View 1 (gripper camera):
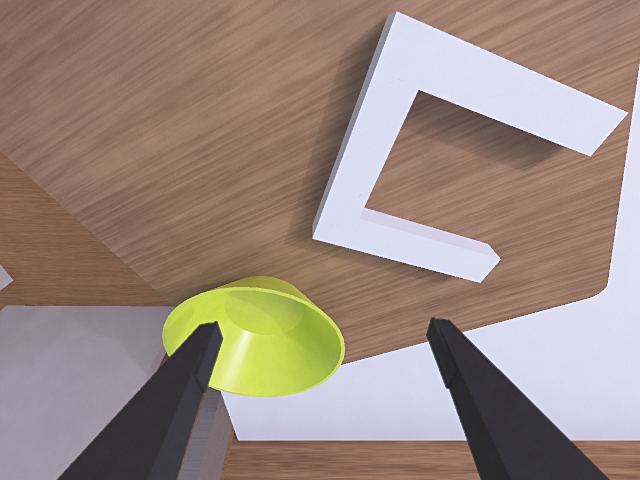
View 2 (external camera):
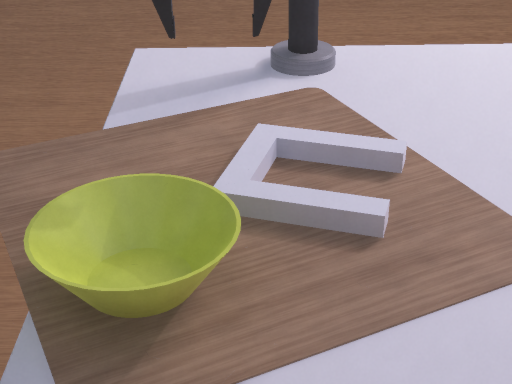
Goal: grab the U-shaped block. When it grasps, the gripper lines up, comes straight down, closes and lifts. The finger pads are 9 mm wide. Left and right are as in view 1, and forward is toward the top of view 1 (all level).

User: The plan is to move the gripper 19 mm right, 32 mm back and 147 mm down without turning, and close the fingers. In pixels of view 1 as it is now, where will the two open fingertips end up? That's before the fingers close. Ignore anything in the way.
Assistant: (302, 207) and (385, 205)

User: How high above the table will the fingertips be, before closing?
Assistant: 5 mm

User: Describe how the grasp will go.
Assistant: It's held firmly, and lifts cleanly.
